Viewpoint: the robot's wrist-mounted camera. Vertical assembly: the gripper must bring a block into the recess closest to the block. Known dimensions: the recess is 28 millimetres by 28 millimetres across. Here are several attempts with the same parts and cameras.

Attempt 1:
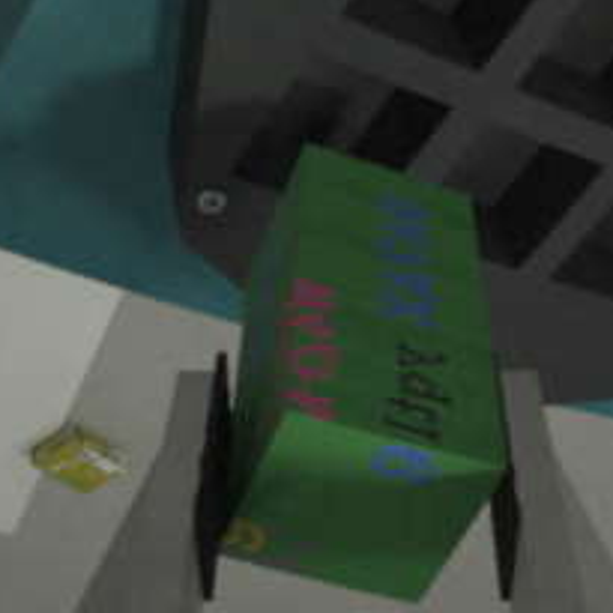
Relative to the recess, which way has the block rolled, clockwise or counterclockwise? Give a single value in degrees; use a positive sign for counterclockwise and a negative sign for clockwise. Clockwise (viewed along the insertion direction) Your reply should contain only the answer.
11
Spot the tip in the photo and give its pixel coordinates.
(357, 236)

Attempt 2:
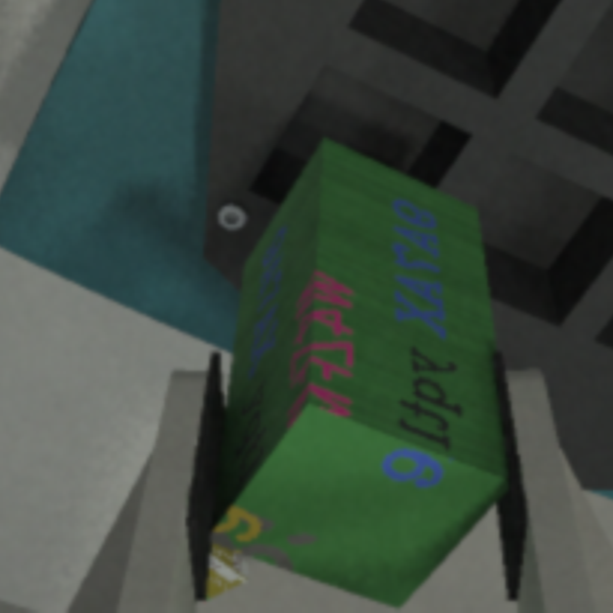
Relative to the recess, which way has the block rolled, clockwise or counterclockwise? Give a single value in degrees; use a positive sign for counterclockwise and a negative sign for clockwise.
0
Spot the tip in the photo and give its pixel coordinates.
(359, 237)

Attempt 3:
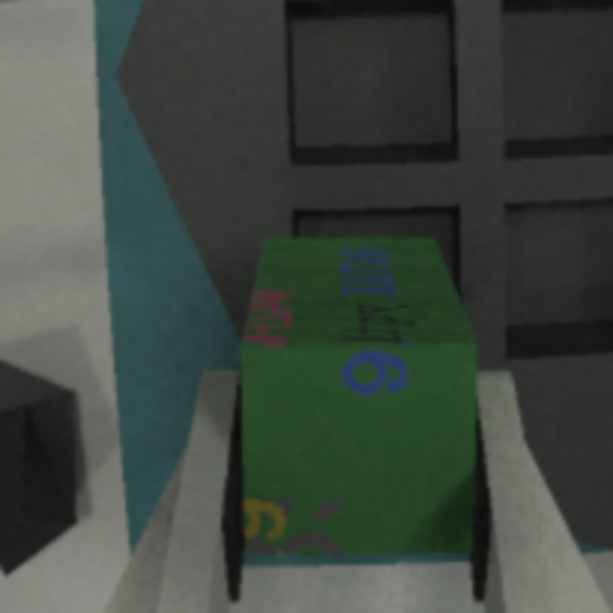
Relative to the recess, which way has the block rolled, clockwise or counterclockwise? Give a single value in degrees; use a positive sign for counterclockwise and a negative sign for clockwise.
-2
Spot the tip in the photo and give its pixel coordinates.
(349, 318)

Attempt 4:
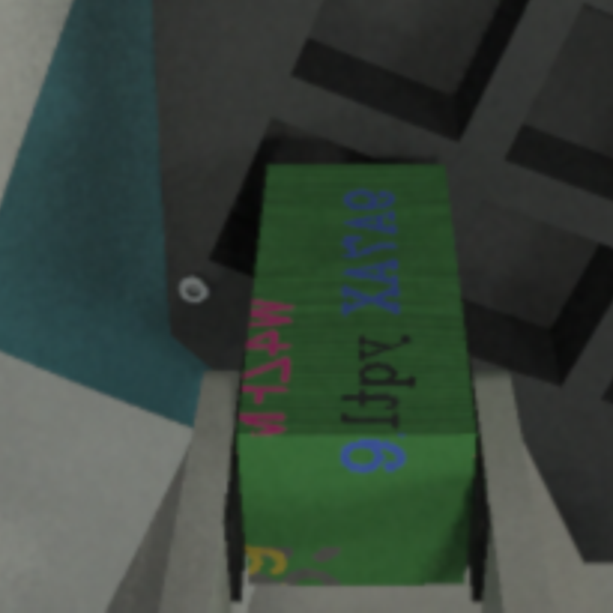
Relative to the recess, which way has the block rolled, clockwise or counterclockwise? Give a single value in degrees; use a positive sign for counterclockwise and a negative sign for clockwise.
23
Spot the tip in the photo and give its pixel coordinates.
(356, 236)

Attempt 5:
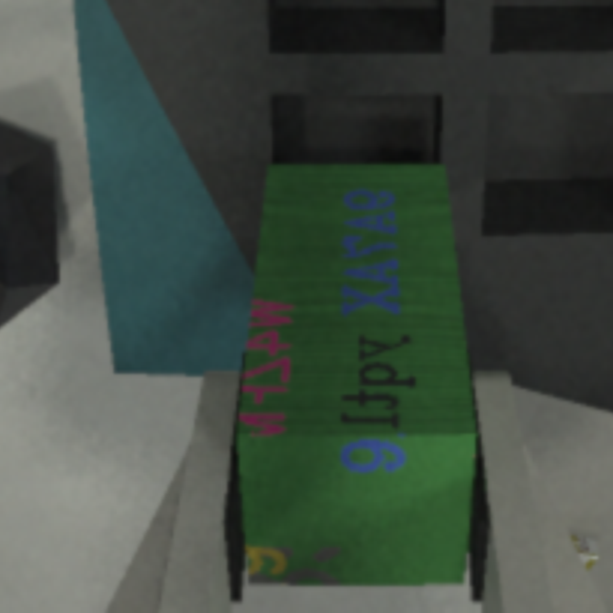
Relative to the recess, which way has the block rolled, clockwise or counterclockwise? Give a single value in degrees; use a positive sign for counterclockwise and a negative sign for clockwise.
0
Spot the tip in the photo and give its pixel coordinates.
(356, 236)

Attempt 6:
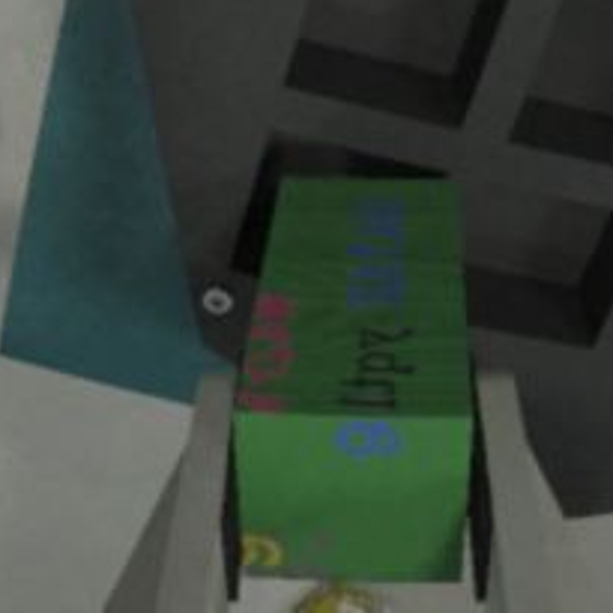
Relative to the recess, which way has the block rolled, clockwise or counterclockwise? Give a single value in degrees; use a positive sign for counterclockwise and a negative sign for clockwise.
16
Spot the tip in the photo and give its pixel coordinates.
(368, 253)

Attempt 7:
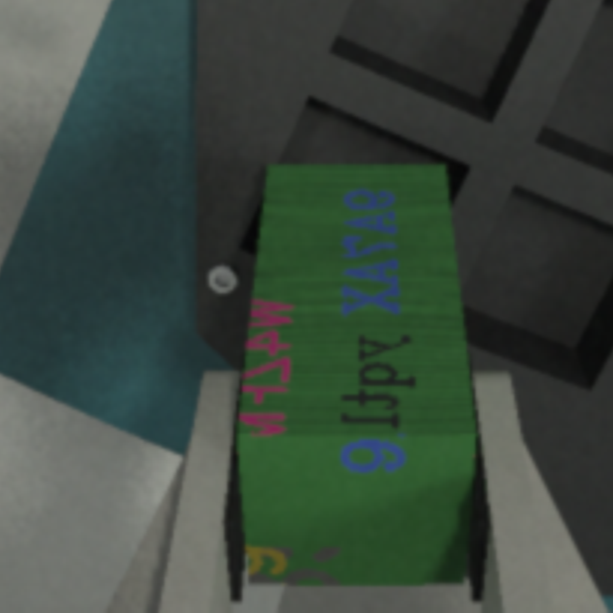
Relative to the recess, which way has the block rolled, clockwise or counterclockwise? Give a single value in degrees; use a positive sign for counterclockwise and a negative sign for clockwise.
24
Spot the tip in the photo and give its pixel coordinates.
(356, 236)

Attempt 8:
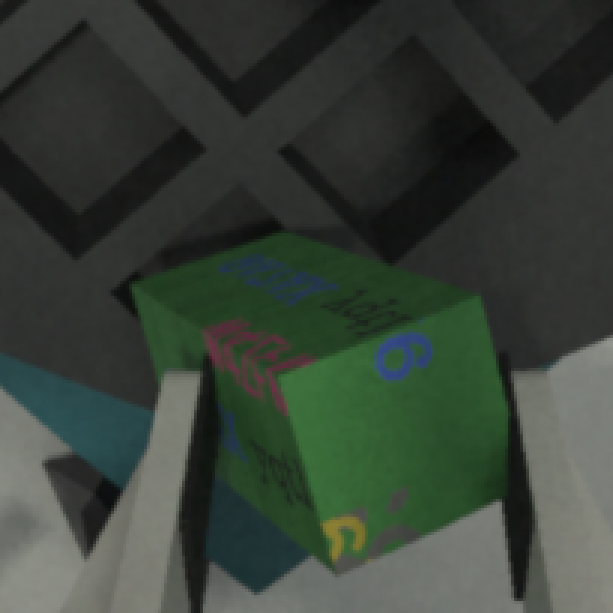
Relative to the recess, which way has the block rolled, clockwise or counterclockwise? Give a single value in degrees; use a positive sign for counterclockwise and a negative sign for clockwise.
-30
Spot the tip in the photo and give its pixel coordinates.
(230, 335)
